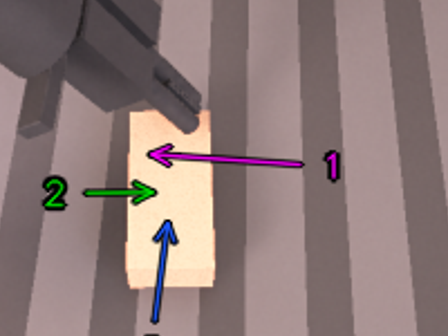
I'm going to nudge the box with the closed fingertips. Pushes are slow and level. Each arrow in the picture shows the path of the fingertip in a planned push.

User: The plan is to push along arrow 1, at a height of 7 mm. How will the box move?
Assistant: It slides, and turns counterclockwise by about 50° (seen from above).
